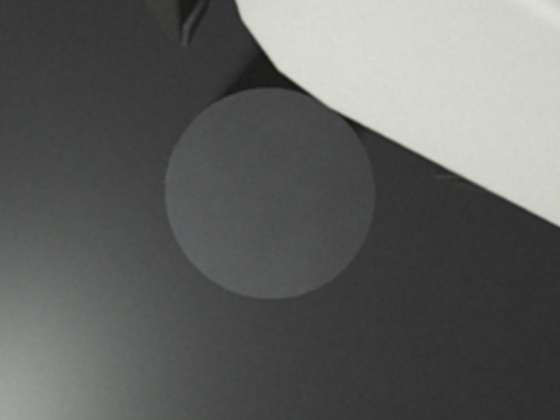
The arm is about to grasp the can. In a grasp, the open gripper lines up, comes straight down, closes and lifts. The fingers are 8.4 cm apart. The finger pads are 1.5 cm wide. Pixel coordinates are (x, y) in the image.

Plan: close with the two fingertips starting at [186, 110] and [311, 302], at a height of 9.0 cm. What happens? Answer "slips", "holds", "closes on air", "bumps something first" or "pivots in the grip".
holds
